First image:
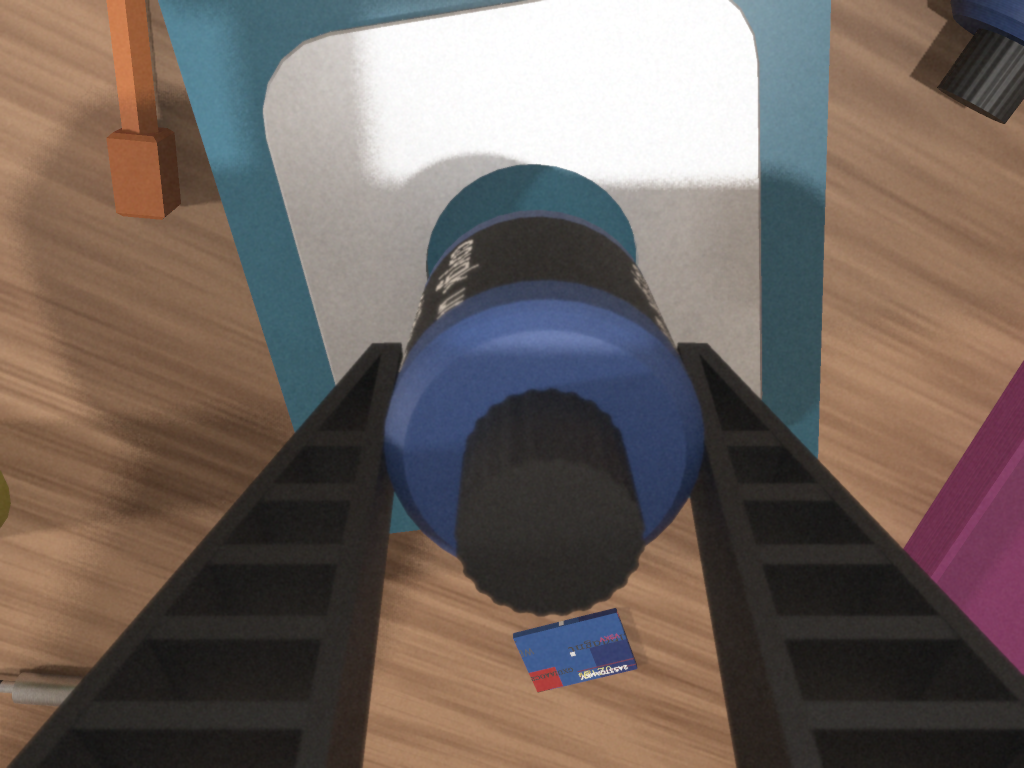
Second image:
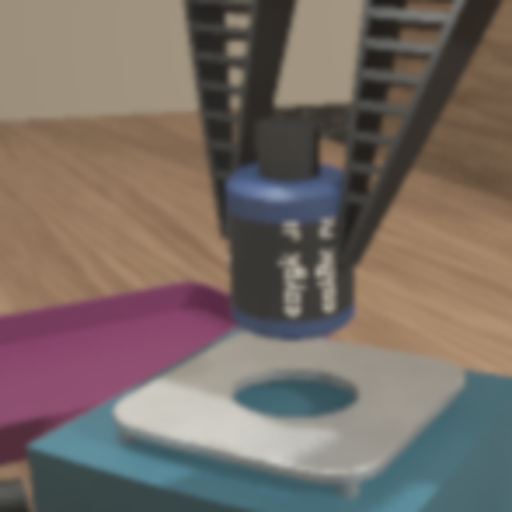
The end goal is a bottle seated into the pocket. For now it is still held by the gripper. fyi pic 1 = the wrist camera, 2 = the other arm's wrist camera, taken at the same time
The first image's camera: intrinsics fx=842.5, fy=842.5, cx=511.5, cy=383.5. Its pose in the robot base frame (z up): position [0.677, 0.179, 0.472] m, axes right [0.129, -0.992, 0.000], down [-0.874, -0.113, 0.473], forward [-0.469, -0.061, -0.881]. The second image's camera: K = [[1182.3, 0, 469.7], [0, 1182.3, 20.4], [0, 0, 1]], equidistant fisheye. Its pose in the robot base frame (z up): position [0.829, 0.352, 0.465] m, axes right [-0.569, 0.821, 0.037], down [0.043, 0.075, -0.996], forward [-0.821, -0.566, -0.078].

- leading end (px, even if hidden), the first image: (535, 319)
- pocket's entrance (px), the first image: (532, 270)
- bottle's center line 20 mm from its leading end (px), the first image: (539, 386)
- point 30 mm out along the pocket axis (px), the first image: (537, 361)
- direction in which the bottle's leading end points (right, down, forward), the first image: [0.00, -0.42, 0.91]
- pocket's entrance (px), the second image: (294, 392)
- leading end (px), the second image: (293, 320)
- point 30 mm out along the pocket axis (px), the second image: (294, 274)
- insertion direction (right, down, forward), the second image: [-0.04, 1.00, 0.08]
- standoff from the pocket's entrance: 19 mm
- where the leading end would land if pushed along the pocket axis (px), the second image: (293, 393)
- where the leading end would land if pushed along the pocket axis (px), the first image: (532, 268)
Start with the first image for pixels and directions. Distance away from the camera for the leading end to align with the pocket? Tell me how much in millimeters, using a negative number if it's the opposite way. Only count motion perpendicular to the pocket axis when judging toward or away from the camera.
0
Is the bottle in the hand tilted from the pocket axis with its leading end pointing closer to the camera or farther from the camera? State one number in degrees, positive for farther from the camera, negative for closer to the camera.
3.2
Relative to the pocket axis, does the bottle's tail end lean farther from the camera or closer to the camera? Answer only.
closer
